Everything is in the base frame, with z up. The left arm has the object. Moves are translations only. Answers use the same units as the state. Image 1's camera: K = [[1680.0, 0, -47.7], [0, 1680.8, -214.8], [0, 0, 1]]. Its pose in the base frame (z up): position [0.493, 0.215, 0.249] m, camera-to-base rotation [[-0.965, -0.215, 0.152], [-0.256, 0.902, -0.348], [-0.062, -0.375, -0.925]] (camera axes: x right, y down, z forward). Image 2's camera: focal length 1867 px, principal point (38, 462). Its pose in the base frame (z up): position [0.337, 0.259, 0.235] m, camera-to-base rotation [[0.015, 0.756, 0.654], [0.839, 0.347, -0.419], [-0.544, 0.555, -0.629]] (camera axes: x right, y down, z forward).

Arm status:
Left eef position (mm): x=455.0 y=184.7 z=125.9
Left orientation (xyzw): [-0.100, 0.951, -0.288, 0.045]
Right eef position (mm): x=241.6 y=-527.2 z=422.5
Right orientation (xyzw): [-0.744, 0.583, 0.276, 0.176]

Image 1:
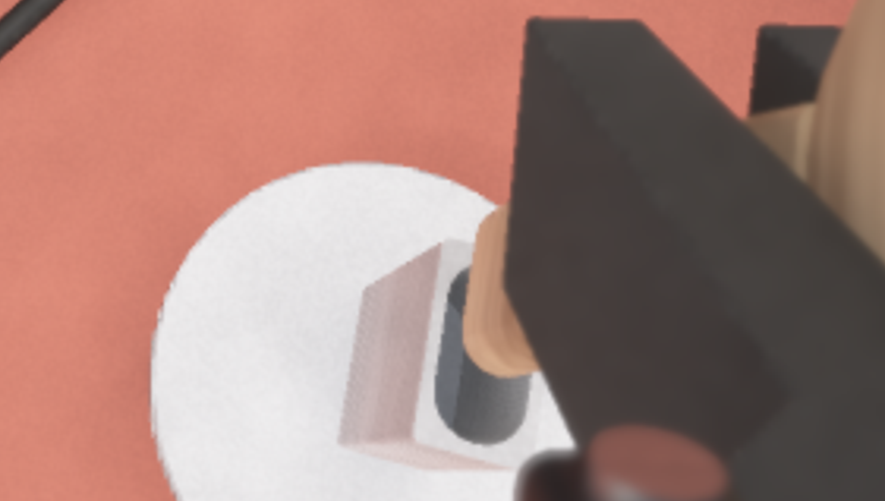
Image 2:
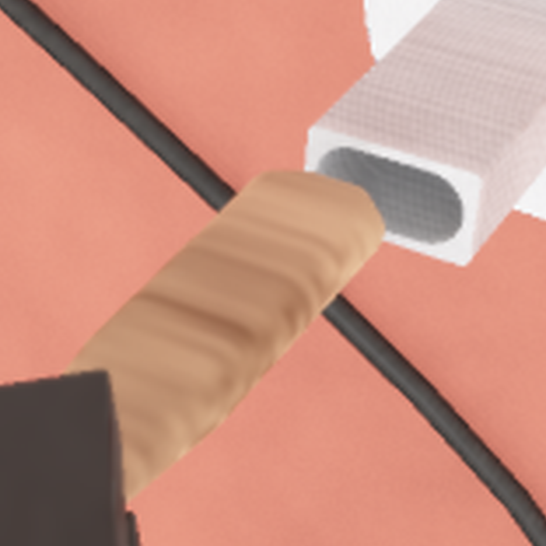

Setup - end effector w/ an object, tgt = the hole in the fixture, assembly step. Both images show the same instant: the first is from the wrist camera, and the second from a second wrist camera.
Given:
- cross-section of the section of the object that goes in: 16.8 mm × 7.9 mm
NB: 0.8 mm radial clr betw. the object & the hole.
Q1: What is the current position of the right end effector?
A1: x=241.6 y=-527.2 z=422.5
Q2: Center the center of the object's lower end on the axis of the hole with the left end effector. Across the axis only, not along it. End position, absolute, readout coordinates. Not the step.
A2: x=454.7 y=190.2 z=125.9
